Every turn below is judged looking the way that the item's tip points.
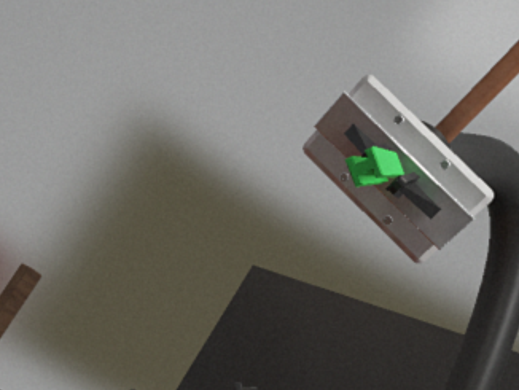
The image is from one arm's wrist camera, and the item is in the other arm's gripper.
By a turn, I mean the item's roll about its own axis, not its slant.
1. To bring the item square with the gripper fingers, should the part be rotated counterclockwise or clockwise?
Clockwise
